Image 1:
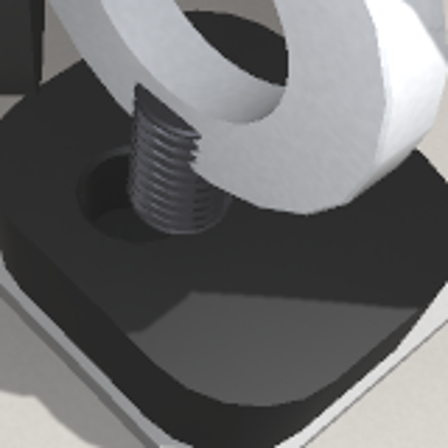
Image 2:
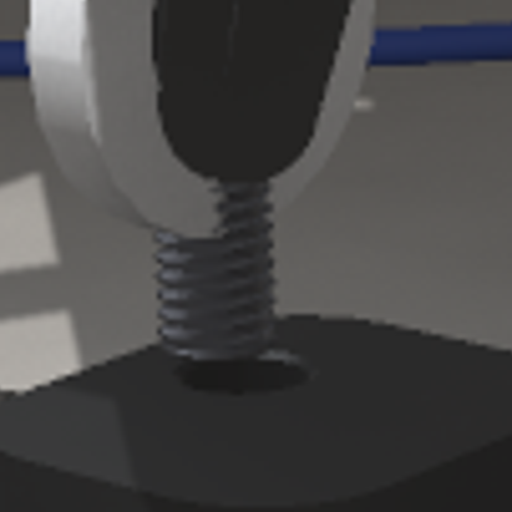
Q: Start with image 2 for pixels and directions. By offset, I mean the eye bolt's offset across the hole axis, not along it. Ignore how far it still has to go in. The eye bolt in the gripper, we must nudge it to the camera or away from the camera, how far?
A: Away from the camera, 4 mm.
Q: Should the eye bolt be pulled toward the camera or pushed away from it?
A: pushed
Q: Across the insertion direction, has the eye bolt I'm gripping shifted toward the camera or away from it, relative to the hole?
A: It has shifted toward the camera.
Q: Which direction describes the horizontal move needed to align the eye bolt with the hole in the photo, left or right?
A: Right
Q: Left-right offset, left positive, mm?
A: 2 mm
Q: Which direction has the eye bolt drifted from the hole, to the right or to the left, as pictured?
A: It has drifted to the left.
